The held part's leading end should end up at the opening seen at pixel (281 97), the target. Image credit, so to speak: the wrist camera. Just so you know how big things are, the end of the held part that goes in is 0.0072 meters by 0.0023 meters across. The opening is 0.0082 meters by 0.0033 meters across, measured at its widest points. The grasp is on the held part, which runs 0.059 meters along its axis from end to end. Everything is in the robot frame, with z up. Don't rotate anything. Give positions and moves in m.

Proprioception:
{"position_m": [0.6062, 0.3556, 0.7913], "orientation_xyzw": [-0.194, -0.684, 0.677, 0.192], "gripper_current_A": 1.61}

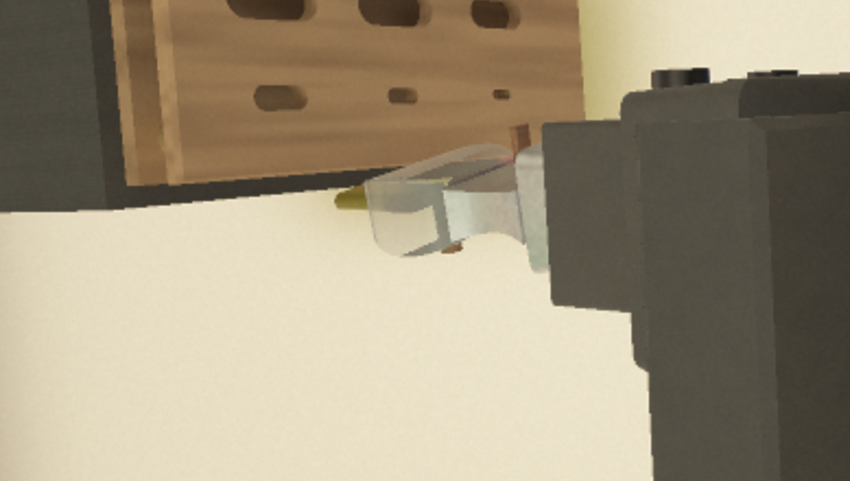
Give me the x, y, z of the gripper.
[0.6062, 0.3556, 0.7913]
